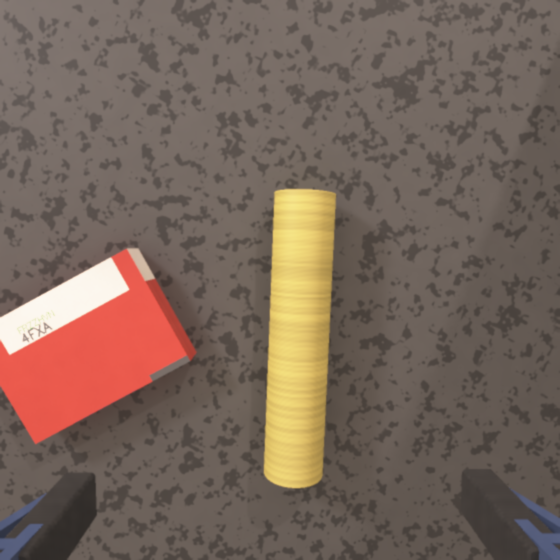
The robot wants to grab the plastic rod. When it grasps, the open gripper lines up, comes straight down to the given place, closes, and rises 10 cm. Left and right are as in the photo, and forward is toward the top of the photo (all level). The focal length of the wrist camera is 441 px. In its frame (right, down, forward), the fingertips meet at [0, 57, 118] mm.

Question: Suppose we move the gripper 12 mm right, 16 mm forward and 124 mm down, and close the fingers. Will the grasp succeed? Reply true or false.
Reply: true

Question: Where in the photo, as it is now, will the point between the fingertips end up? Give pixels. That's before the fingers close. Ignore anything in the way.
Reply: [299, 337]

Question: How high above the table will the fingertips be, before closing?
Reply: 18 mm

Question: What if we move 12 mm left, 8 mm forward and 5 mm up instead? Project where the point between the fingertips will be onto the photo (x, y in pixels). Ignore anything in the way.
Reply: [231, 474]

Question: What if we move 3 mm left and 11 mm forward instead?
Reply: [269, 453]
